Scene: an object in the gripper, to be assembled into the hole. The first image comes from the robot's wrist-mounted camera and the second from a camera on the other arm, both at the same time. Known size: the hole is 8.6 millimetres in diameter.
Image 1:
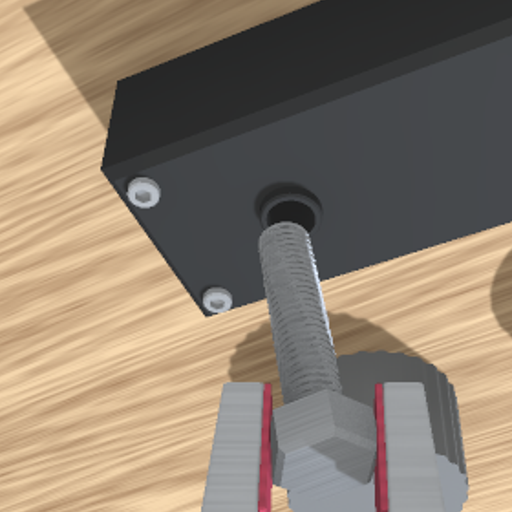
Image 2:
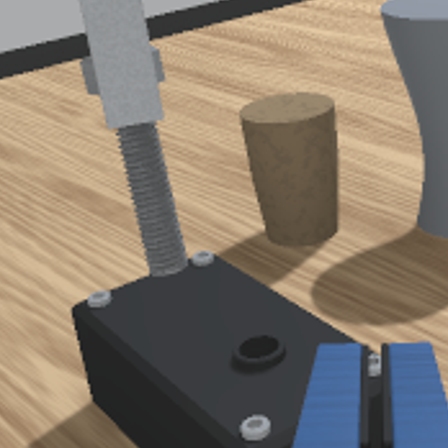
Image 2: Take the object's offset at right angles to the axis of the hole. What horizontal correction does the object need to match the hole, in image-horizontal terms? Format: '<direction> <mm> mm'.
right 14.8 mm

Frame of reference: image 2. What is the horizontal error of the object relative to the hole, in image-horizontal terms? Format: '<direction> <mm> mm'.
left 14.8 mm

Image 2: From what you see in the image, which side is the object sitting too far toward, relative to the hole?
The left

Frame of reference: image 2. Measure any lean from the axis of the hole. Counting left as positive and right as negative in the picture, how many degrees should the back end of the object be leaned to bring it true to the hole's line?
-2°

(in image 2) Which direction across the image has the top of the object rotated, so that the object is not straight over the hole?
Left

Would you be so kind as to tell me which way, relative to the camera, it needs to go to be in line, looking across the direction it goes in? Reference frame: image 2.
Away from the camera

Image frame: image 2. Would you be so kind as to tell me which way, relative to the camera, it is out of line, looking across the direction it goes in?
Toward the camera

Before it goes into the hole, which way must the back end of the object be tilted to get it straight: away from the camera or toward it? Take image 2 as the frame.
The back end must be tilted 7° toward the camera.

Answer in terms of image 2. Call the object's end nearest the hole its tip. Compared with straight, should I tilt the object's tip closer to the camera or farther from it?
Farther from the camera.

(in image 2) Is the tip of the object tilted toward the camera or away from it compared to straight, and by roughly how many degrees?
Toward the camera, 7°
